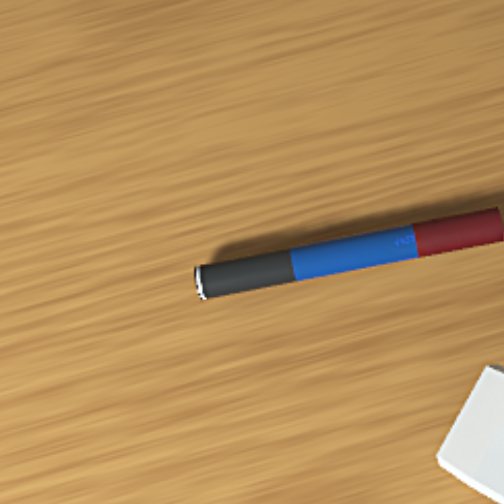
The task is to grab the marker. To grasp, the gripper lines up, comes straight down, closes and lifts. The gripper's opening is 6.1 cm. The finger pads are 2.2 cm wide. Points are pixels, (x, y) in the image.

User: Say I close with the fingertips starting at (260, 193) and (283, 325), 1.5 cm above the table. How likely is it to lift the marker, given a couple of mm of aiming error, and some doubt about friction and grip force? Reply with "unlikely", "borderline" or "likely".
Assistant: unlikely
